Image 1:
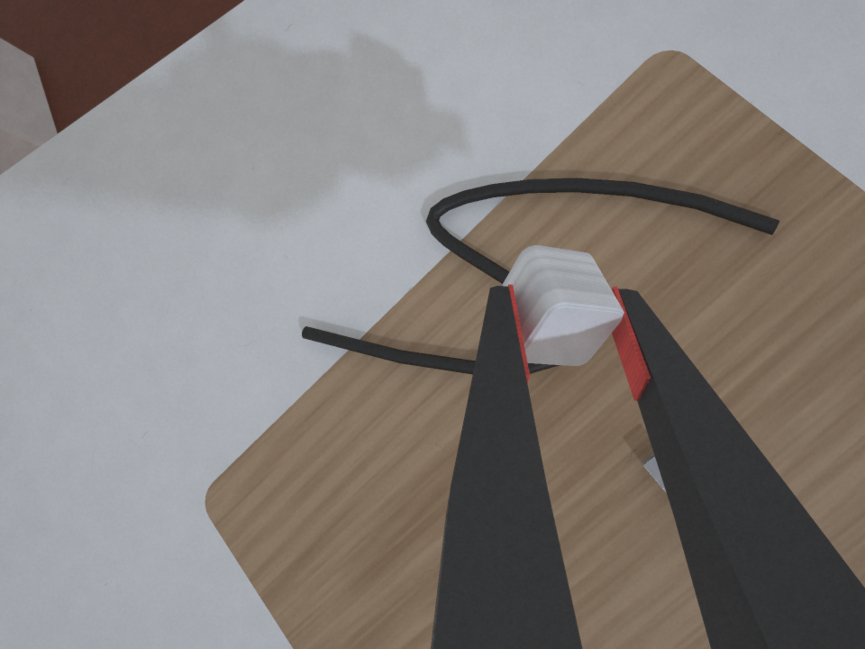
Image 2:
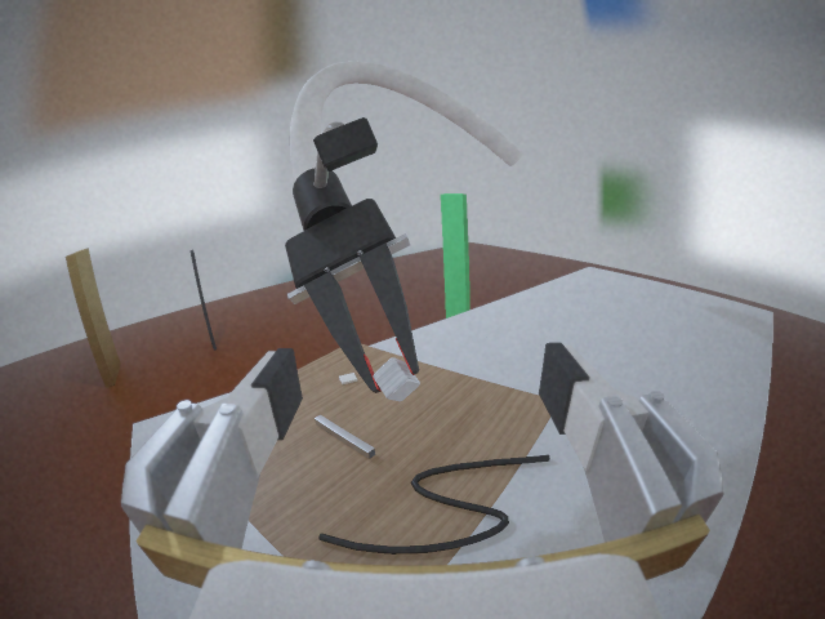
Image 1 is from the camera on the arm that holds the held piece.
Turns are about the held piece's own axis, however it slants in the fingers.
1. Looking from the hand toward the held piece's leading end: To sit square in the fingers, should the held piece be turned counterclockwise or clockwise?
counterclockwise
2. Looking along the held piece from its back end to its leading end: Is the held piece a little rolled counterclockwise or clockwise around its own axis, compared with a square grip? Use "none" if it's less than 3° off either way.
clockwise
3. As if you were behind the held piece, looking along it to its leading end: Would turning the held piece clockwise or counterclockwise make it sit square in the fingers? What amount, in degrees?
counterclockwise, 16°
